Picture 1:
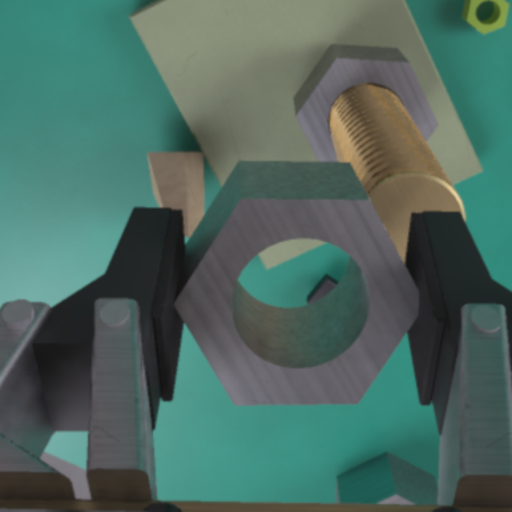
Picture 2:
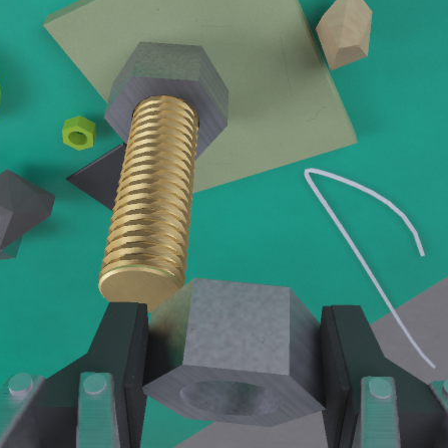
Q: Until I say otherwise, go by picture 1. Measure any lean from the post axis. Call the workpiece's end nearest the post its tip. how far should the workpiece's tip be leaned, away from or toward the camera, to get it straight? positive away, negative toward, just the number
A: -2°
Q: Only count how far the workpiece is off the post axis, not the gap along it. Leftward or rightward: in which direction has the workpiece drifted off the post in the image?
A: Leftward
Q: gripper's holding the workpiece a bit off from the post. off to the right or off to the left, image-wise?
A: to the left
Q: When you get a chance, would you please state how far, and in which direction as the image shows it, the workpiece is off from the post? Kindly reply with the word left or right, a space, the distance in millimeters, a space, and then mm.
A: left 26 mm
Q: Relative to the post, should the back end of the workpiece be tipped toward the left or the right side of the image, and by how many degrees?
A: Toward the left side, 4 degrees
